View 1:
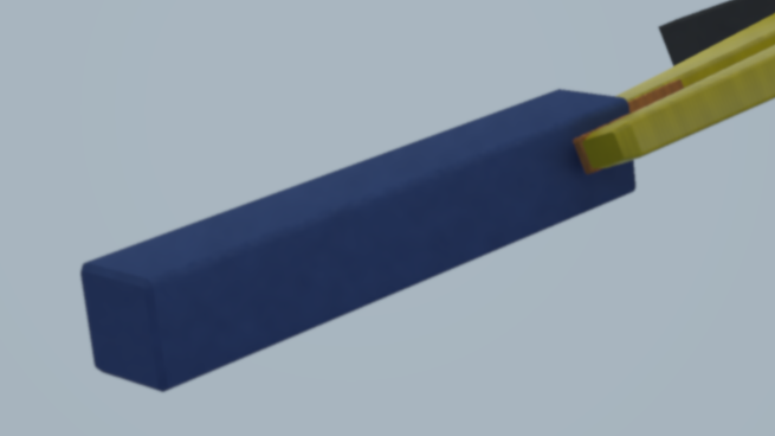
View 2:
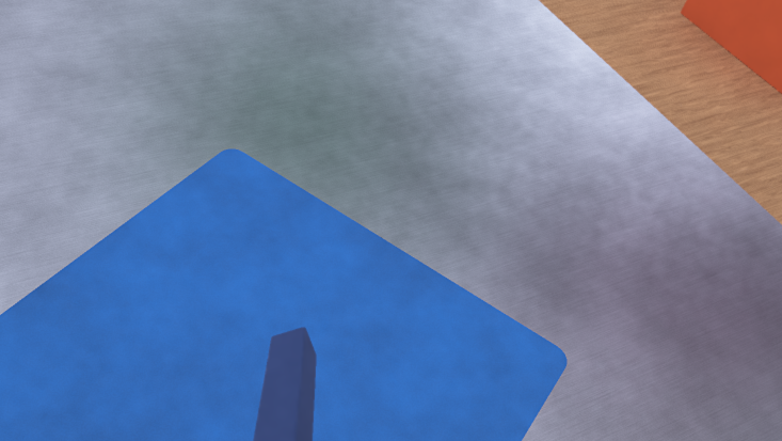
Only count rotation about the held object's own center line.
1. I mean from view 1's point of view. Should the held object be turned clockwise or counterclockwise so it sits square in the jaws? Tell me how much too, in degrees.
counterclockwise, 19°
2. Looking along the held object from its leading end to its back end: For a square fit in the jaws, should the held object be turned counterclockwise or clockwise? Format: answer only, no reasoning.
counterclockwise
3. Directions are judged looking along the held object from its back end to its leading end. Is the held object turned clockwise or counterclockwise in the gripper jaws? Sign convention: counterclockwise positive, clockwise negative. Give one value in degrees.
19
